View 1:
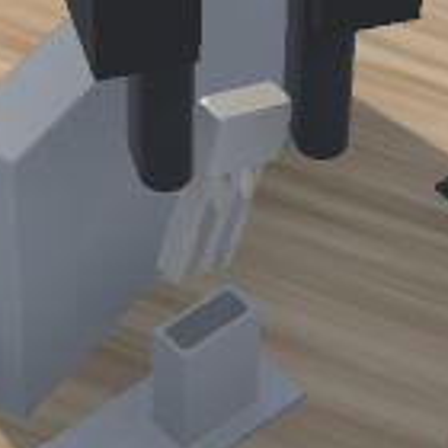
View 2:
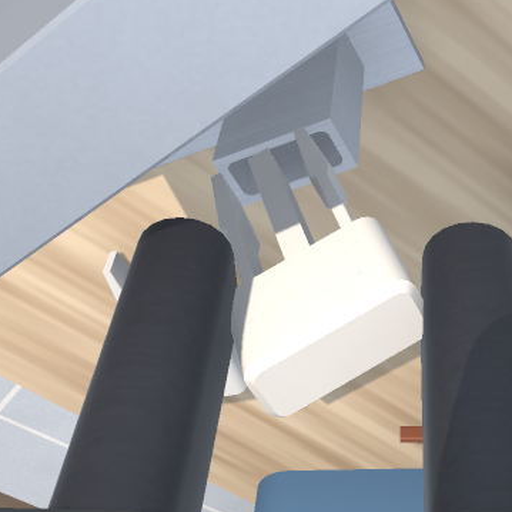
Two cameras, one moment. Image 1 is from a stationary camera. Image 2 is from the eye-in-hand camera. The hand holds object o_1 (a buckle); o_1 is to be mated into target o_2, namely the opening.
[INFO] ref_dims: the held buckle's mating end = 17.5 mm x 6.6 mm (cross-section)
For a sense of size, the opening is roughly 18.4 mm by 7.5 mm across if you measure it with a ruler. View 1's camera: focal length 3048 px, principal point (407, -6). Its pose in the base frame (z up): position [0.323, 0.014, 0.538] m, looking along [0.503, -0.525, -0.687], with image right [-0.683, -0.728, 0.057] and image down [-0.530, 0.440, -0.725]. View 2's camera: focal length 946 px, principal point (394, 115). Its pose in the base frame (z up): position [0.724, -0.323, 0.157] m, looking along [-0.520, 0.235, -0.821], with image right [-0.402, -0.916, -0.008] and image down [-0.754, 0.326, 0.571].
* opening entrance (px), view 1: (206, 320)
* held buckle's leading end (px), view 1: (192, 266)
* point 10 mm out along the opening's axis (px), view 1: (207, 289)
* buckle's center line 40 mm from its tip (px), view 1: (244, 115)
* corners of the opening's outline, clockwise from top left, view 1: (162, 331), (227, 289), (250, 308), (185, 351)
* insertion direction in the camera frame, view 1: [-0.06, 0.72, 0.69]
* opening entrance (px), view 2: (285, 164)
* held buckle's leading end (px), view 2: (266, 168)
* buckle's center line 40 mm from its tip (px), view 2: (333, 332)
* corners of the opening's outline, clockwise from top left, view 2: (225, 165), (325, 129), (345, 163), (246, 197)
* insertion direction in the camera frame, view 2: [0.01, -0.57, 0.82]
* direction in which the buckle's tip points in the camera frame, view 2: [-0.31, -0.42, 0.85]
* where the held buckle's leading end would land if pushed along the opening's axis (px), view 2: (274, 129)
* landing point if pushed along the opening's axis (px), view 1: (191, 297)

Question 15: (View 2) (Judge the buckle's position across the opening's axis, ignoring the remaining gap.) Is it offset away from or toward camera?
Toward

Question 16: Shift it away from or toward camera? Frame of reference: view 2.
Away

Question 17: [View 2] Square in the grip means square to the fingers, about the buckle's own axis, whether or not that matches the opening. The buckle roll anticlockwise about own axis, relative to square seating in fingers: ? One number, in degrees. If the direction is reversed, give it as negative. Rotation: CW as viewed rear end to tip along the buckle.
25

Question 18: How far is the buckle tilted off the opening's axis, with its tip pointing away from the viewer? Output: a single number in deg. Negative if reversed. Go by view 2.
12

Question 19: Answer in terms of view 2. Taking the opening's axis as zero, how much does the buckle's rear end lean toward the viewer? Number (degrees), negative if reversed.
12

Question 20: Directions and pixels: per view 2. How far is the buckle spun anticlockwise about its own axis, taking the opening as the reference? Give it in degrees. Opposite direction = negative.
-1

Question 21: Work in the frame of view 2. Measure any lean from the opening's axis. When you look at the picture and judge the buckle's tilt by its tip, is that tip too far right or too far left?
The tip is too far left.

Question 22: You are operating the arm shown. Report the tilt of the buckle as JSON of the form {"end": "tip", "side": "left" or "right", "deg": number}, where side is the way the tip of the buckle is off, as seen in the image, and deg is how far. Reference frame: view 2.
{"end": "tip", "side": "left", "deg": 16}

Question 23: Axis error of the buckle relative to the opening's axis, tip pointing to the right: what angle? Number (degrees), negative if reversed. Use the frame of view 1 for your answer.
-15

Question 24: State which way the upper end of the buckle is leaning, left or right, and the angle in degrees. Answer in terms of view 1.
Right, 15 degrees

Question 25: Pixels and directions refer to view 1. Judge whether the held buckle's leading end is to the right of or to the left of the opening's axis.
left

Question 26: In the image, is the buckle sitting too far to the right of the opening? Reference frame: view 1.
No
